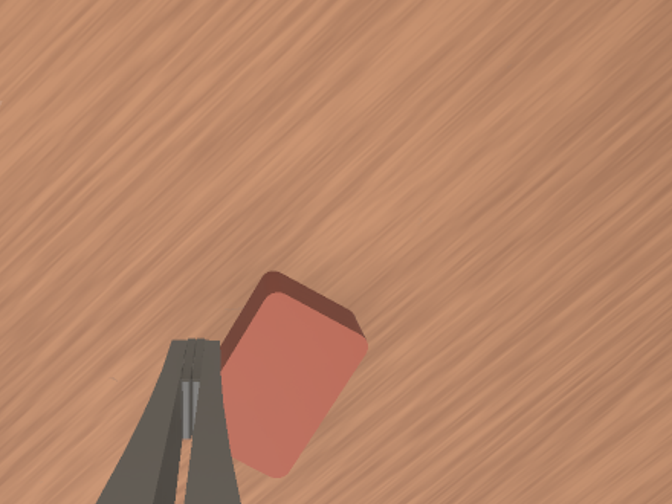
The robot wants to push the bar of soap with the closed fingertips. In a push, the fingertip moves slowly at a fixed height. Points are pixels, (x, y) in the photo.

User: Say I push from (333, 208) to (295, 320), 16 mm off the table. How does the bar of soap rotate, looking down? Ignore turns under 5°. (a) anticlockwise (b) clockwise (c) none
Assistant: c

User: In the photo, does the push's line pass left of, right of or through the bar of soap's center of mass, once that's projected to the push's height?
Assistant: Through it

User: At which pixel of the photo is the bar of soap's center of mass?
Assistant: (275, 372)

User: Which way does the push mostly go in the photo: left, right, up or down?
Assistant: down
